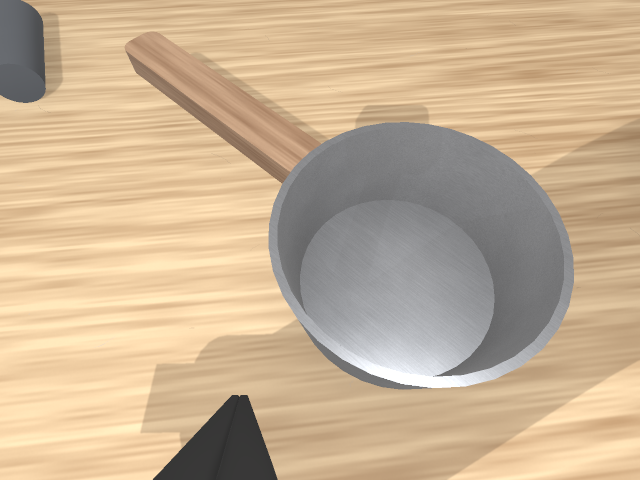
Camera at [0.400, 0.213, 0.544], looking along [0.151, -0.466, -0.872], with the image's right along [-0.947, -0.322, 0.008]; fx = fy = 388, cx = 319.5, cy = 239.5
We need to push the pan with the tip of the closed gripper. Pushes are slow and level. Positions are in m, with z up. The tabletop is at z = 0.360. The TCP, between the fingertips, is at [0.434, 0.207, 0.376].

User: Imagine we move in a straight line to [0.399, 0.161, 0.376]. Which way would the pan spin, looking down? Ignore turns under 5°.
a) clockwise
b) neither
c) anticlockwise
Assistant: c

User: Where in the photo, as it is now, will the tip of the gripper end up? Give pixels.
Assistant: [356, 329]

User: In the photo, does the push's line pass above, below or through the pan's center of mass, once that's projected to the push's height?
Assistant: Below it
